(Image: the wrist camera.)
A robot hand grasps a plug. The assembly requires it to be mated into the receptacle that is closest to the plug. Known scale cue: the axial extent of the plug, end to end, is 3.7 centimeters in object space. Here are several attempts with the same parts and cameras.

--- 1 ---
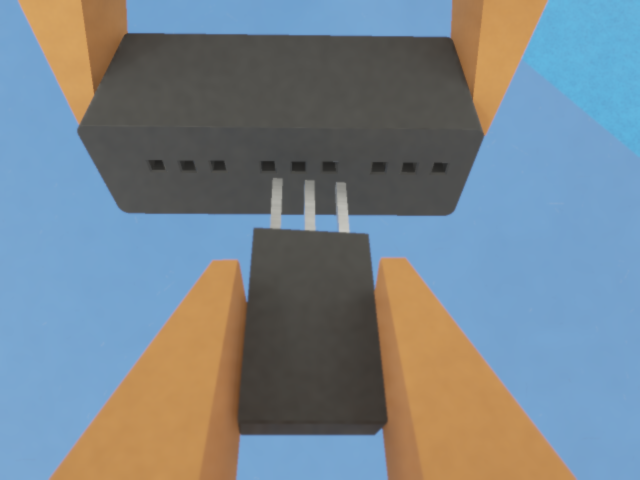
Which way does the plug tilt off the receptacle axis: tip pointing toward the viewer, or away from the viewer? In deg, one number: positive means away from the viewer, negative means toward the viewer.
-1

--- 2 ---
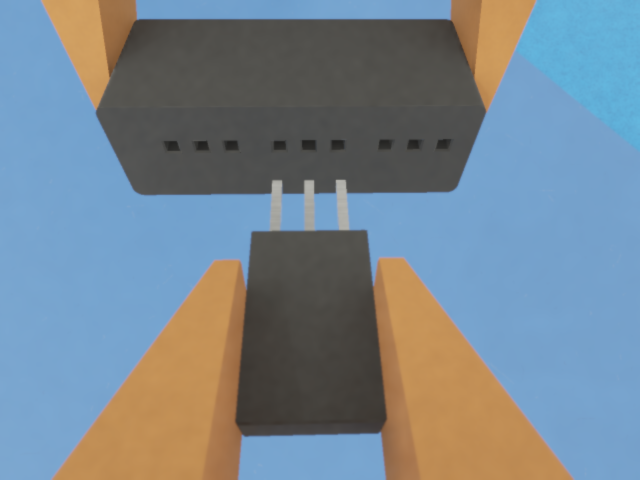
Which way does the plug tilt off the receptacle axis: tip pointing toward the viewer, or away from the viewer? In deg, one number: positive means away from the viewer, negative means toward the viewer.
0
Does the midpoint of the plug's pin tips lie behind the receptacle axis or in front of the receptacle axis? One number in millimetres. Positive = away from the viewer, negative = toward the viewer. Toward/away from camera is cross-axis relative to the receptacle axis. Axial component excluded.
0.0

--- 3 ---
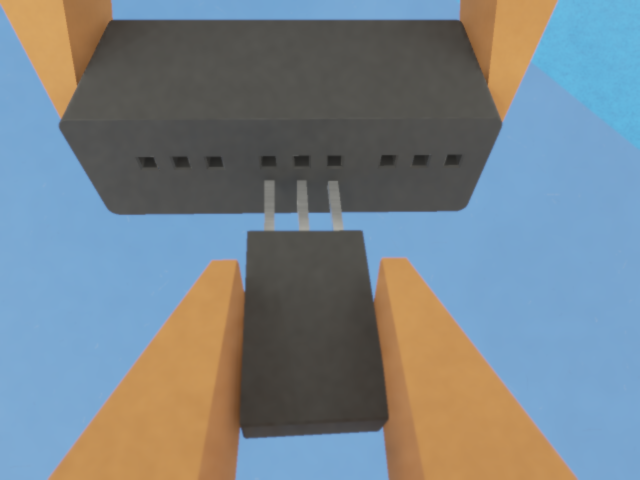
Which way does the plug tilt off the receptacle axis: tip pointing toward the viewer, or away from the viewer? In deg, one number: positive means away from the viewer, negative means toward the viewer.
0
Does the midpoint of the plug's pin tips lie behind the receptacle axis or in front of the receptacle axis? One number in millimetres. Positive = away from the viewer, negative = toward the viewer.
4.4

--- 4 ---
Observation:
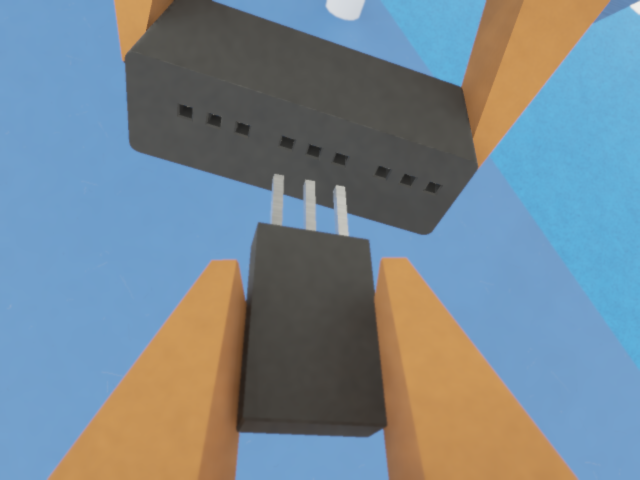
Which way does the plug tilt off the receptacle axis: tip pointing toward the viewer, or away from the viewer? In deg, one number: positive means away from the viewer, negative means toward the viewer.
-5
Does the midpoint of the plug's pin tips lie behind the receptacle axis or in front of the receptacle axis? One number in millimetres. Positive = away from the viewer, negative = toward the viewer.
-2.1
